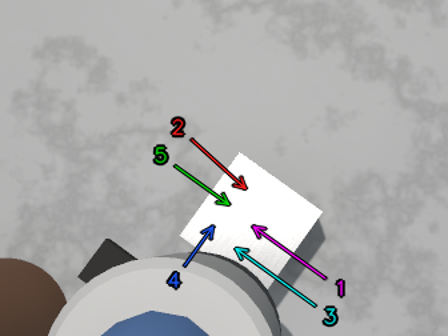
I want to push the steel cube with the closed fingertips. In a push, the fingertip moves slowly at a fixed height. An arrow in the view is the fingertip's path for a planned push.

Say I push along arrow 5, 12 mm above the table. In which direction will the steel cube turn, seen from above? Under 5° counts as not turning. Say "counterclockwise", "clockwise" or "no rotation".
no rotation
